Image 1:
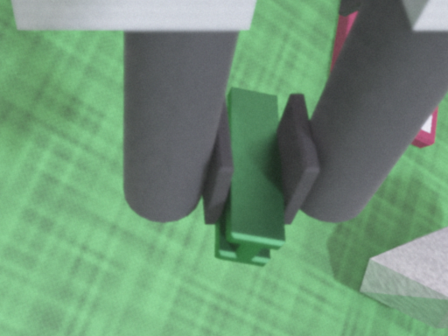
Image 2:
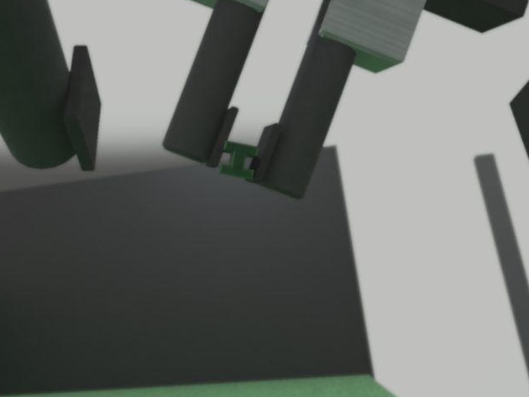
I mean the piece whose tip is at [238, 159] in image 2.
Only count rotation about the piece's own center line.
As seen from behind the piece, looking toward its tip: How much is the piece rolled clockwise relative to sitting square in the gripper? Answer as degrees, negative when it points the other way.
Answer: 9

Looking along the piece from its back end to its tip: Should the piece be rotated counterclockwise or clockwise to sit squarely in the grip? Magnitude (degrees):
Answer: Counterclockwise, 9°
